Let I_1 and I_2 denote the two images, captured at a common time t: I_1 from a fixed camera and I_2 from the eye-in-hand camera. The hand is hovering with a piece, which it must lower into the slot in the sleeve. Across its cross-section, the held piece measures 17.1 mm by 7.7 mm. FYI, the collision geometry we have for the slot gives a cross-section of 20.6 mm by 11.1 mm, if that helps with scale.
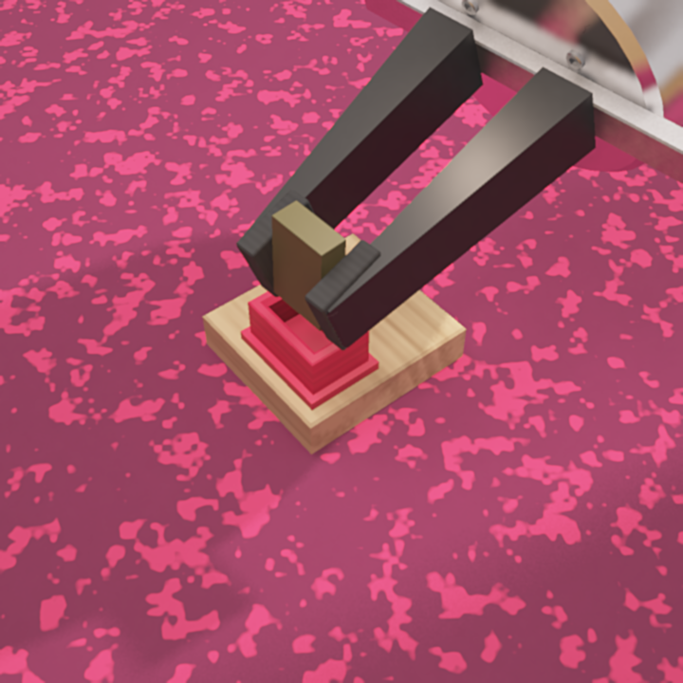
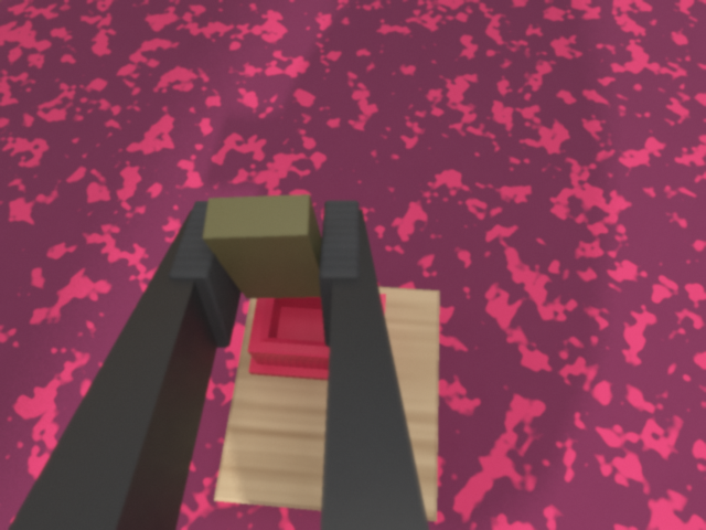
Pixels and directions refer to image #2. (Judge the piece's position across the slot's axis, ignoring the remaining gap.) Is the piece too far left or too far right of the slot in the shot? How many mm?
Left, 3.3 mm

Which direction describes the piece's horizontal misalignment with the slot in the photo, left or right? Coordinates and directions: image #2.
Left

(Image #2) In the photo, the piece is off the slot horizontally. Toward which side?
The left side

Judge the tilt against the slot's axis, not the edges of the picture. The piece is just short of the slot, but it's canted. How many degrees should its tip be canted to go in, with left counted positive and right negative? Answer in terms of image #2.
+3°

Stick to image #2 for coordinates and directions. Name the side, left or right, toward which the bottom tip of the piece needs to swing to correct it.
left

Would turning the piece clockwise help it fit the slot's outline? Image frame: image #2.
Yes.

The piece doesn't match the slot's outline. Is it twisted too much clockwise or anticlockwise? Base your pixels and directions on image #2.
anticlockwise

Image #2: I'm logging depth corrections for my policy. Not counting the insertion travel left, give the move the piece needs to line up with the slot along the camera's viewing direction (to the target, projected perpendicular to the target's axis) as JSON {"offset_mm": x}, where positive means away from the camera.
{"offset_mm": -5.2}

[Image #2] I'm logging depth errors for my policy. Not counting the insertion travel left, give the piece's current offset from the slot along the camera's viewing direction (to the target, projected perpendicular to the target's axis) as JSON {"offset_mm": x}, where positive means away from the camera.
{"offset_mm": 5.2}
